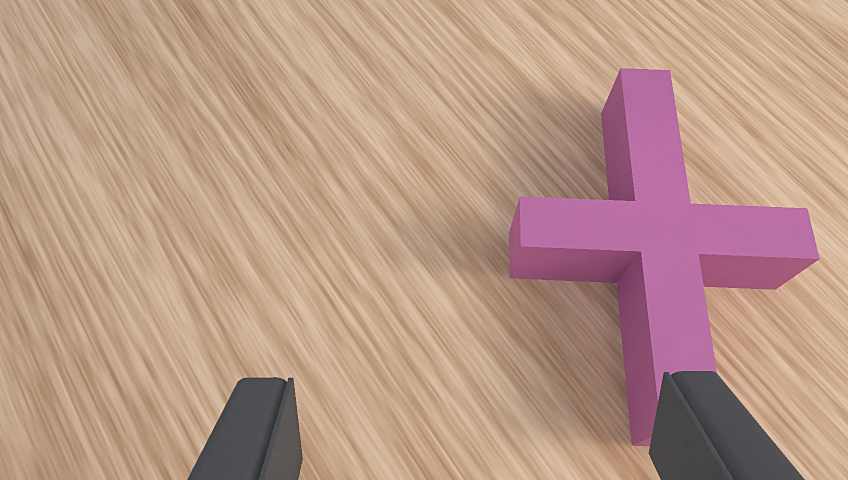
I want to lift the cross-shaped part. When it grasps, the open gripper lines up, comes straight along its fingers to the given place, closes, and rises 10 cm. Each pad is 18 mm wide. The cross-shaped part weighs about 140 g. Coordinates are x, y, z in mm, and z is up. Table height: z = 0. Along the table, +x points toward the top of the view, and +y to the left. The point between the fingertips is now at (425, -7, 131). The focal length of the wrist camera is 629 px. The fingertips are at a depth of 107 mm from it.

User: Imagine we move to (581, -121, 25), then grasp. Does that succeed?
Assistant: No
